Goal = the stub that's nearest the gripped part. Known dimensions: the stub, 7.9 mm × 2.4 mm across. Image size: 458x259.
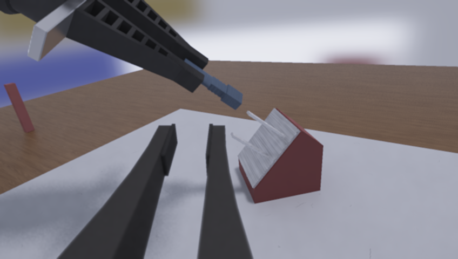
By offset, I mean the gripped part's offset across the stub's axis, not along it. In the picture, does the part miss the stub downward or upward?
It misses upward in the picture.
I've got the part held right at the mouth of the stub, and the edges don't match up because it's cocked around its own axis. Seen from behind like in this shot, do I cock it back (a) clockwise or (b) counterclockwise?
b
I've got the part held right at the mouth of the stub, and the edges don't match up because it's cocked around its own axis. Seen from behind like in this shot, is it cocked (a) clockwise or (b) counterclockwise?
a
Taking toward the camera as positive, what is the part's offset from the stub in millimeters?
-4.3 mm
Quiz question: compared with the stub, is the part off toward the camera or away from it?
Away from it
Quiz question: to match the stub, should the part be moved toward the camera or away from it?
Toward it
